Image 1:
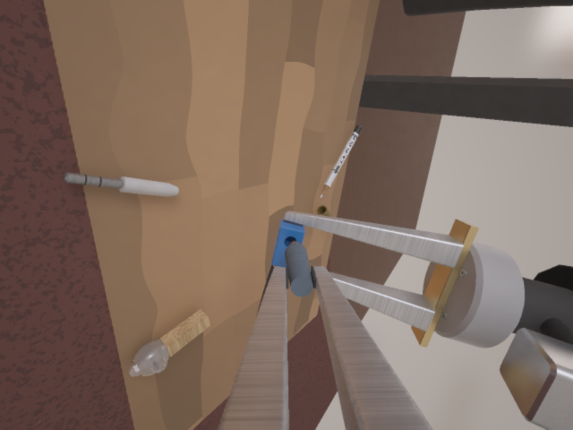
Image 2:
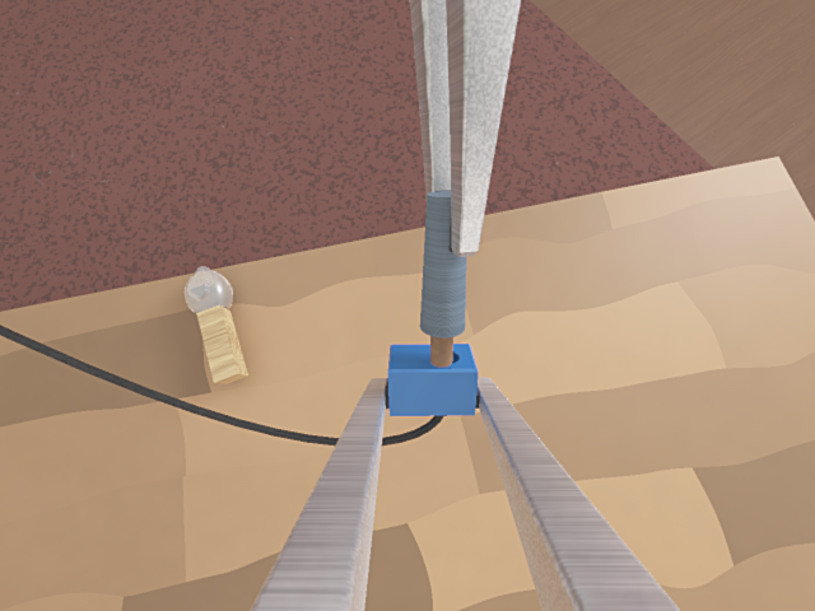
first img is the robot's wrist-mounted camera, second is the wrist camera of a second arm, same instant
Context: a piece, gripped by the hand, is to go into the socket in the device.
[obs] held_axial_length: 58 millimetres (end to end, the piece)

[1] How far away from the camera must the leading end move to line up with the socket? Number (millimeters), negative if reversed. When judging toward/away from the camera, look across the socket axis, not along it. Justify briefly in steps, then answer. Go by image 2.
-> Image 2: leading end at (441, 361), socket at (446, 356)
Image 1: leading end at (294, 246), socket at (290, 242)
Let g be the gap along the axis, d the offset away from image 2's camera, and s the offset to the right in image 2
s ≈ -1.8 mm
In image 2 it looks -1.7 mm out along the axis: 0.85 g + 0.53 d = -1.7
In image 1 it looks 2.7 mm across the axis (right is positive): -0.92 d + 0.39 s = 2.7
Solving: g = 0.3 mm, d = -3.7 mm
Answer: 3.7
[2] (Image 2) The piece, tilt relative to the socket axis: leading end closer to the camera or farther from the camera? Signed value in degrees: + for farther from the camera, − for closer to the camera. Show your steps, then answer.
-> Leading end at (441, 361)
50 mm back along its center line: (446, 222)
If it were straight, that would be at (444, 221)
The difference has a component of 0.8 px closer to the camera
At about 0.67 px/mm, that's 0.8 / 0.67 = 1.2 mm
Its tail end leans asin(1.2 / 50) = 1° that way, so its leading end points farther from the camera
Answer: 1
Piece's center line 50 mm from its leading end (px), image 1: (300, 279)
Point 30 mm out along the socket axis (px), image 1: (291, 259)
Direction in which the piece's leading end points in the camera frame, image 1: [-0.02, -0.25, 0.97]
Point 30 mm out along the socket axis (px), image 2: (448, 280)
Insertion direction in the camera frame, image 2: [0.02, 0.91, 0.41]
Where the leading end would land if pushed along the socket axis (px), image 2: (441, 361)
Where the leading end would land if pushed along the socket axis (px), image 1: (294, 246)
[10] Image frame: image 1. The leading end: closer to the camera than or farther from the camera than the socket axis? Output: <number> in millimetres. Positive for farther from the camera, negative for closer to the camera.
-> 3.1
